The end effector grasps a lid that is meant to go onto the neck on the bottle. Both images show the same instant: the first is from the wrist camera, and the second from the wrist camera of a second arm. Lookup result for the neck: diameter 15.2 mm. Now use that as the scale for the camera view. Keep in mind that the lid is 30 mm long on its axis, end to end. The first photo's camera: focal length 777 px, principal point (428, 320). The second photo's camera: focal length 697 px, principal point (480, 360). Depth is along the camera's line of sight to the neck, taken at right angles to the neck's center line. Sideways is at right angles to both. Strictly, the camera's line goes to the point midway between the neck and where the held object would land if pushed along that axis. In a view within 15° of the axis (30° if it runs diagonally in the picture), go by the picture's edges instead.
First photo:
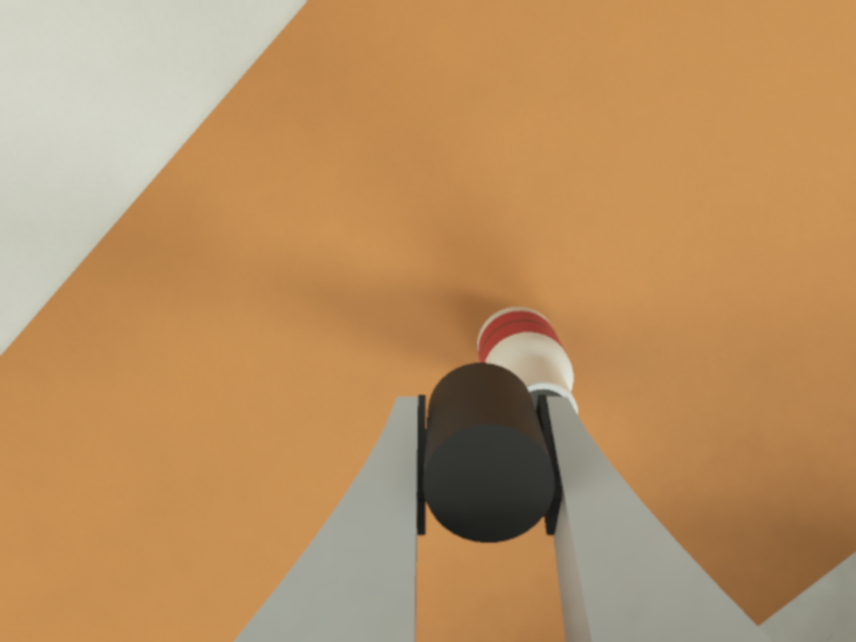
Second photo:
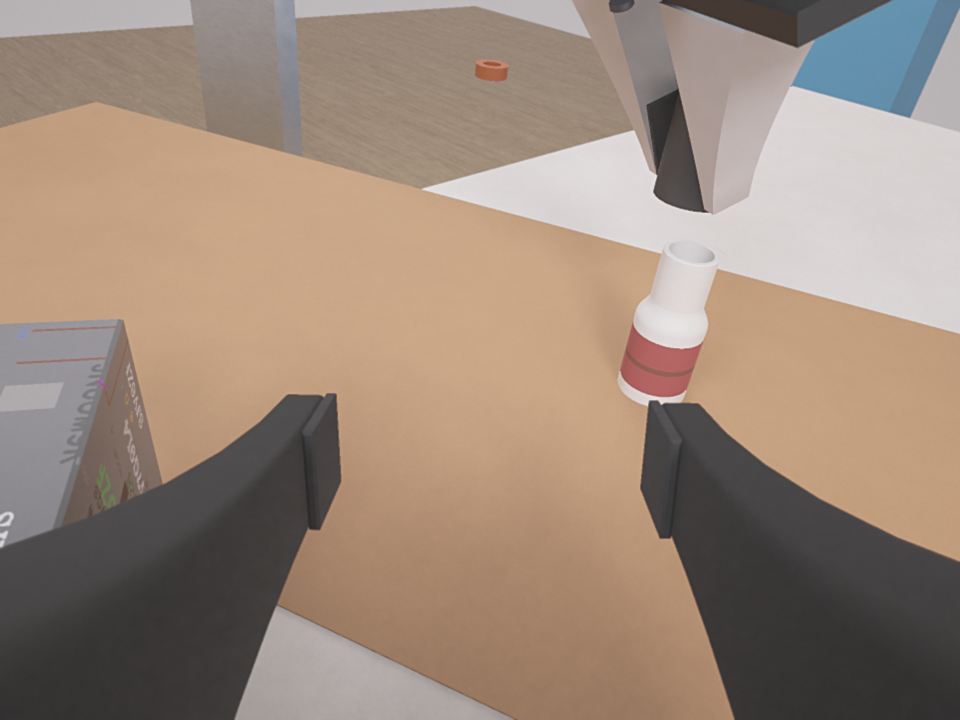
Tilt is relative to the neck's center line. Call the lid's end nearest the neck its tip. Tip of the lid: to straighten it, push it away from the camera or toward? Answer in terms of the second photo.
Away
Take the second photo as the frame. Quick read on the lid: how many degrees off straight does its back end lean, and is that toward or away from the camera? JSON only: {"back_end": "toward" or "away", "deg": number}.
{"back_end": "away", "deg": 2}
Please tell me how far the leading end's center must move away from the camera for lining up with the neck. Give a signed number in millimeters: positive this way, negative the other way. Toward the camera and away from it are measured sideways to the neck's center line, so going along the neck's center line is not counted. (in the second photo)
-13.4
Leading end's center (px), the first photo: (480, 412)
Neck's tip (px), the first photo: (541, 417)
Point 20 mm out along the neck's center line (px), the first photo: (556, 462)
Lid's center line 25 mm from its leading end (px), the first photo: (487, 471)
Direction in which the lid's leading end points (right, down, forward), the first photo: [0.02, -0.27, 0.96]
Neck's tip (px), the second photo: (691, 252)
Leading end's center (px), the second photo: (688, 198)
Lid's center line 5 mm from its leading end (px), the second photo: (694, 181)
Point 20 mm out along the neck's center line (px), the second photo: (713, 181)
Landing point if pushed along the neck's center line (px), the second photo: (680, 229)
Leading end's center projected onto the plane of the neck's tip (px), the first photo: (477, 393)
